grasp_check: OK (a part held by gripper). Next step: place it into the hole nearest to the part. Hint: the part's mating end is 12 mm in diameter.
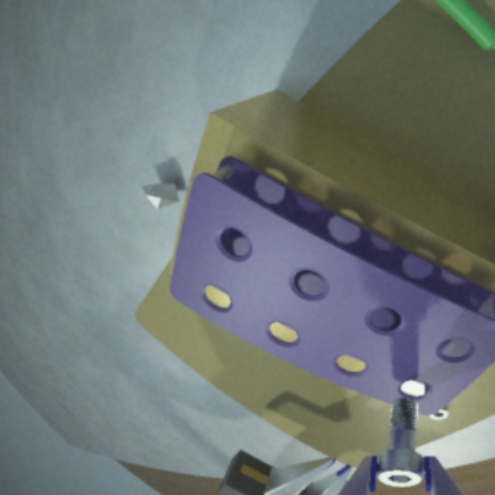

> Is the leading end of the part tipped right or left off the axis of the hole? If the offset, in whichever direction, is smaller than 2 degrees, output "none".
none
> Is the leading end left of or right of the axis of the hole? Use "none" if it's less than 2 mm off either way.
left
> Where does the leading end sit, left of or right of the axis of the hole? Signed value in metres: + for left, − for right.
0.0046
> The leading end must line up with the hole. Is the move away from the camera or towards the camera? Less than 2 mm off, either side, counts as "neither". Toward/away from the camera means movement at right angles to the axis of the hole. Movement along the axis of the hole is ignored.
neither
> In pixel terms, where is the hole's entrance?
[415, 390]
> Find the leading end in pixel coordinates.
[404, 404]
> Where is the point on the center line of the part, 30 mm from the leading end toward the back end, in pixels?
[401, 459]
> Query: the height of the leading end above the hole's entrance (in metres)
0.0084 m
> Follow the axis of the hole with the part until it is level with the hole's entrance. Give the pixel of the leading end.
[405, 390]
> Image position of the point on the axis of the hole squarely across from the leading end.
[414, 404]
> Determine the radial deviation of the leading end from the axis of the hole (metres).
0.0046 m
